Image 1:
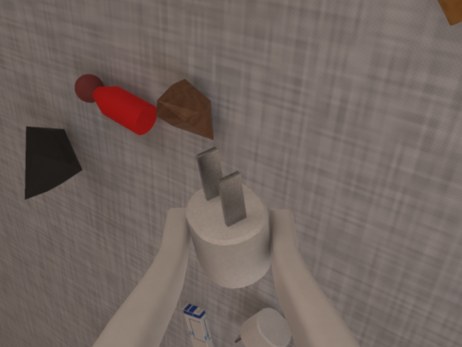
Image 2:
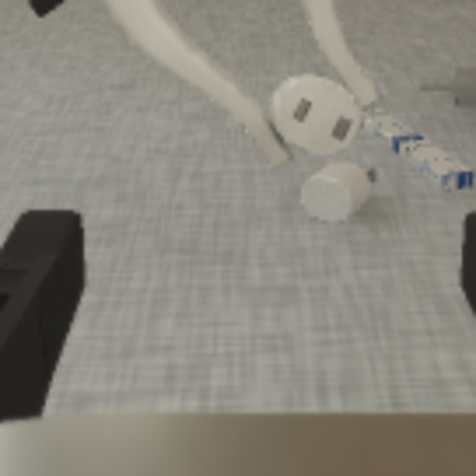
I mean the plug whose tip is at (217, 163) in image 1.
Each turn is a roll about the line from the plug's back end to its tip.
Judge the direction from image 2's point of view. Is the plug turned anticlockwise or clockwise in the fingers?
Anticlockwise
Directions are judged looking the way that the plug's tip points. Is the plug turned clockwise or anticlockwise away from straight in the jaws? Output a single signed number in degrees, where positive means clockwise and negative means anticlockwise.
30
